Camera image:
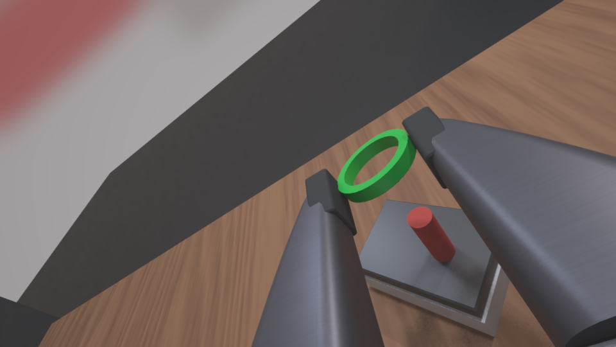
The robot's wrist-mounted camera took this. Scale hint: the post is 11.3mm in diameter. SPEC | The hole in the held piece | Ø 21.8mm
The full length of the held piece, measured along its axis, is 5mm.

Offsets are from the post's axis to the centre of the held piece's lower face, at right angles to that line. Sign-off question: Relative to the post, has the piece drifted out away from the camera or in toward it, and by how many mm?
In toward the camera, 13 mm
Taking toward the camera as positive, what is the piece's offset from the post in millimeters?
13 mm
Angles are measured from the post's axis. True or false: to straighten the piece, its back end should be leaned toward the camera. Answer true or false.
true
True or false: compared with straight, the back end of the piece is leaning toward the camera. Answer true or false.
false
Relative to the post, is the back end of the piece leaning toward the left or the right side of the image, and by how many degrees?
Toward the left side, 6 degrees
